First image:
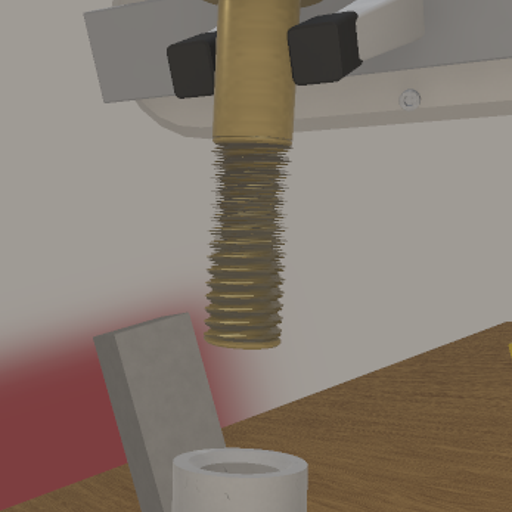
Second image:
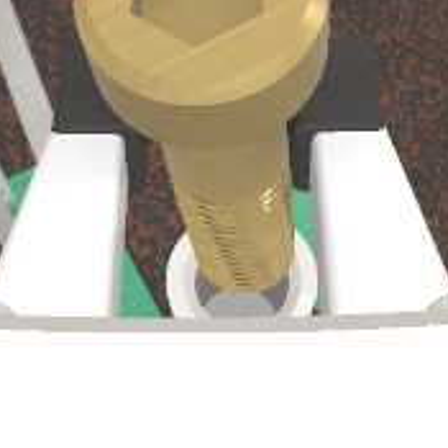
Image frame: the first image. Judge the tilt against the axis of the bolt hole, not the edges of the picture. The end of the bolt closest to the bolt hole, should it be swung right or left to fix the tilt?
It should be swung right.
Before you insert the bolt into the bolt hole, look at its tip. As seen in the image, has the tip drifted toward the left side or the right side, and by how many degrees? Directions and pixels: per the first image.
The left side, 2 degrees
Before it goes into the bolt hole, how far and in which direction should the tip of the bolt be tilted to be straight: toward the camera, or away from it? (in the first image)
6° toward the camera
